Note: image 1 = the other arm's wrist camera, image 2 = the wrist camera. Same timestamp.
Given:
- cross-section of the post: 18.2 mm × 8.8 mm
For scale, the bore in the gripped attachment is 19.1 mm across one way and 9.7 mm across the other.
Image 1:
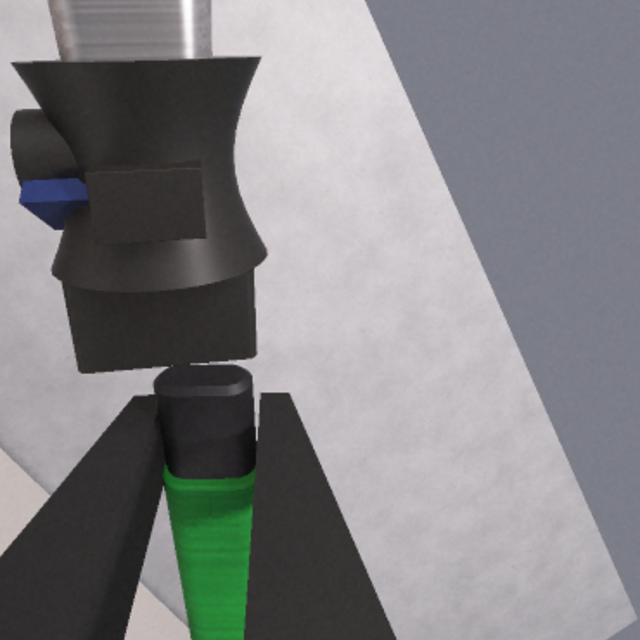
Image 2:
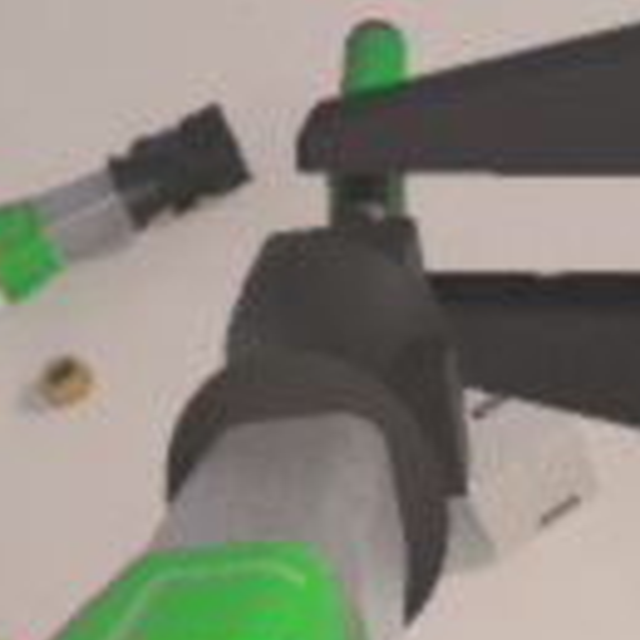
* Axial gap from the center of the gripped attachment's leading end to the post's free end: 0.79 cm
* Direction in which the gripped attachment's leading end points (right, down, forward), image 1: [0.02, 0.92, 0.39]
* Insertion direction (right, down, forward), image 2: [0.03, -0.41, 0.91]
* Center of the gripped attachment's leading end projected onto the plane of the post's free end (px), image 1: (176, 374)
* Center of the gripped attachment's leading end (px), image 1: (171, 338)
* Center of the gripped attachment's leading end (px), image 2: (359, 330)

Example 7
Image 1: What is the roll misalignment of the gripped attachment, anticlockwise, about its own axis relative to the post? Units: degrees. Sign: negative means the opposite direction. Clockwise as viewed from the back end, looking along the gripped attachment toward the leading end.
+8.7

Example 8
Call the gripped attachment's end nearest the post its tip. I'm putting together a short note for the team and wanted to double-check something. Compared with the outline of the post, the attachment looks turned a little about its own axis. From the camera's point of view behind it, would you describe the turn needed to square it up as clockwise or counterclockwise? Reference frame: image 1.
Clockwise
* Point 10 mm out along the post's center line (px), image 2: (360, 301)
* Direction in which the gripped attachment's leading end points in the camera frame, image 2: [0.12, -0.41, 0.91]
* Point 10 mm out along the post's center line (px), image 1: (197, 328)

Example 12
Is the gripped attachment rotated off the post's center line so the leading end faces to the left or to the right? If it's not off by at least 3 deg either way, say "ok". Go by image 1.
ok
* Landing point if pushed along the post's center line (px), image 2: (360, 306)

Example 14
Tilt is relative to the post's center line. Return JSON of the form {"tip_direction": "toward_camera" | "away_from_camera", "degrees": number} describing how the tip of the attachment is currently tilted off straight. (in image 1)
{"tip_direction": "toward_camera", "degrees": 4.9}

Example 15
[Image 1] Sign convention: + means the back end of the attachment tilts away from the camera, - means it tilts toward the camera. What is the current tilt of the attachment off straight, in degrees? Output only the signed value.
+4.9
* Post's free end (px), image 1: (202, 375)
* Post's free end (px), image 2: (362, 272)
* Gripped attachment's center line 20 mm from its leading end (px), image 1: (159, 229)
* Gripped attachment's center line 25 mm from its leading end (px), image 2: (333, 418)

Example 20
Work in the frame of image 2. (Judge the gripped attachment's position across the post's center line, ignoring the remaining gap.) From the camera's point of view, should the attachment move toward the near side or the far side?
Toward the near side.

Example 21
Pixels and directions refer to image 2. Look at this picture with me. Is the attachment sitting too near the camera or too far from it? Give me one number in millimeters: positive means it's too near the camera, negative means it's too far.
-4.8 mm
